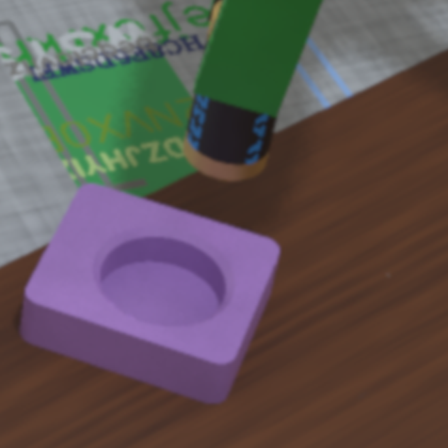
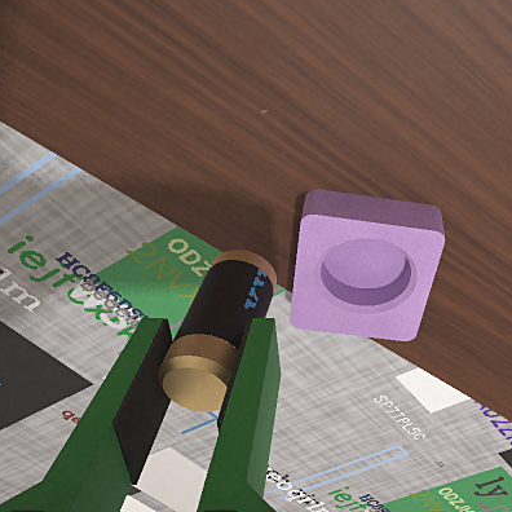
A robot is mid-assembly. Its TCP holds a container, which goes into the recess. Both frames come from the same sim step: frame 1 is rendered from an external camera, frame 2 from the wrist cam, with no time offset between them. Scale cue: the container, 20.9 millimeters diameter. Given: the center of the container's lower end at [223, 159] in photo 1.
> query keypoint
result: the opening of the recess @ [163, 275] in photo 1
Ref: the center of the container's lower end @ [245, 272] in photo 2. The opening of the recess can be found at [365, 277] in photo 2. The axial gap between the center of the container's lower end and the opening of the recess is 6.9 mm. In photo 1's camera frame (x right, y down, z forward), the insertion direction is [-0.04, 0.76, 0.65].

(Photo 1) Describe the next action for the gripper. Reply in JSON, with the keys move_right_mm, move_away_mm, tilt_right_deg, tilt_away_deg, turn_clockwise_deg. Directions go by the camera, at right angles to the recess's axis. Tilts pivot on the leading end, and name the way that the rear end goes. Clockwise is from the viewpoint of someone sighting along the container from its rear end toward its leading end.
{"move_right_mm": -8.9, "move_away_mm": -37.6, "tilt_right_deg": -2, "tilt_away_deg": -5, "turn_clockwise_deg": 0}
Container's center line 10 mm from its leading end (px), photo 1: [230, 128]
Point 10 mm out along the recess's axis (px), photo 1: [169, 245]
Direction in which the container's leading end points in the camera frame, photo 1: [-0.08, 0.80, 0.59]
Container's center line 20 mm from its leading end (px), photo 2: [226, 317]
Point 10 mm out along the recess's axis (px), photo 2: [365, 299]
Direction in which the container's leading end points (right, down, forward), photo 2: [0.08, -0.56, 0.83]
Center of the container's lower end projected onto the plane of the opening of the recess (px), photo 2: [249, 257]
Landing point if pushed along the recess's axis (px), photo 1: [219, 180]
